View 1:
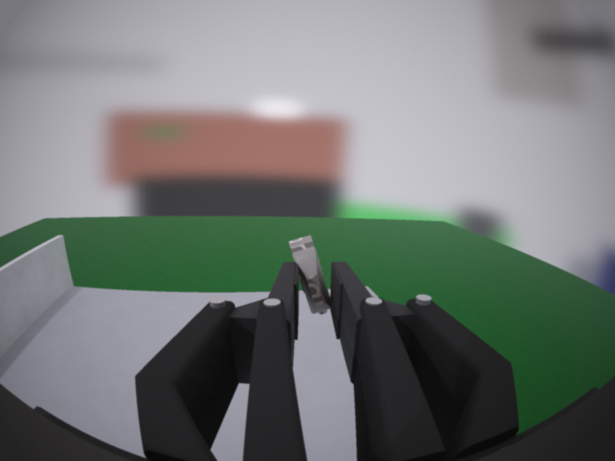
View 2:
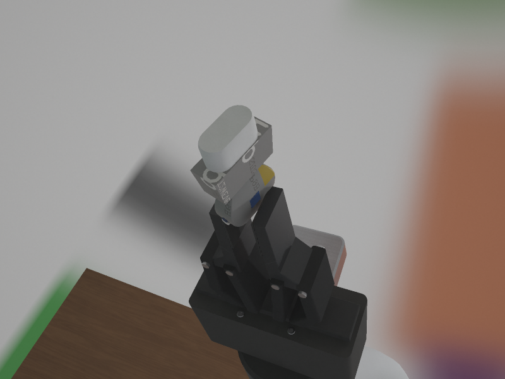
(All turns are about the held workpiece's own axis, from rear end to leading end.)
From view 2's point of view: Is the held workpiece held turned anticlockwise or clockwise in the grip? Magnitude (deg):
17° clockwise
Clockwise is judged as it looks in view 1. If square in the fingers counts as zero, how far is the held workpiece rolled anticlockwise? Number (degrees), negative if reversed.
17
